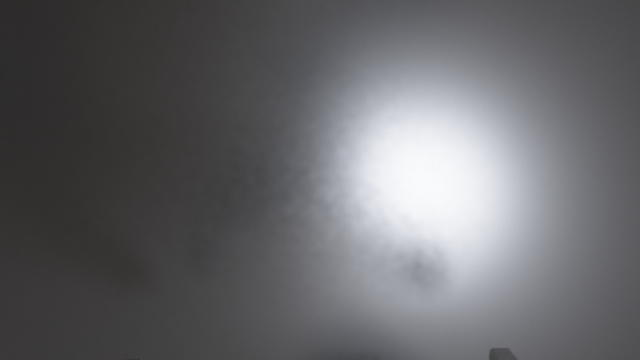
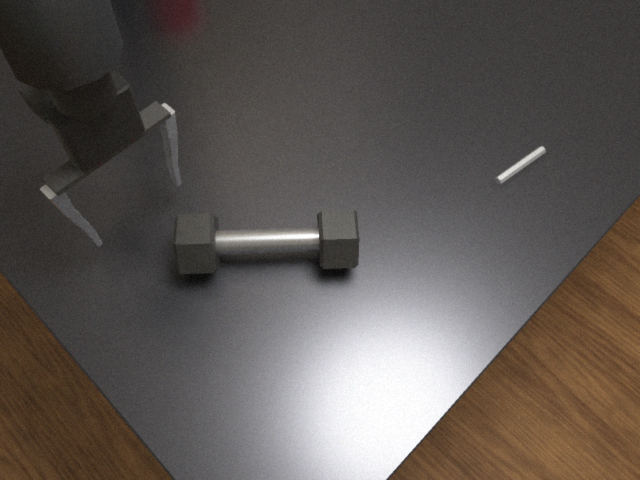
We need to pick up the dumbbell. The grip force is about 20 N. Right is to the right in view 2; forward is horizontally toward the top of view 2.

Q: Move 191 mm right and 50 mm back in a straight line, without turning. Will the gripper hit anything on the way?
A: Yes
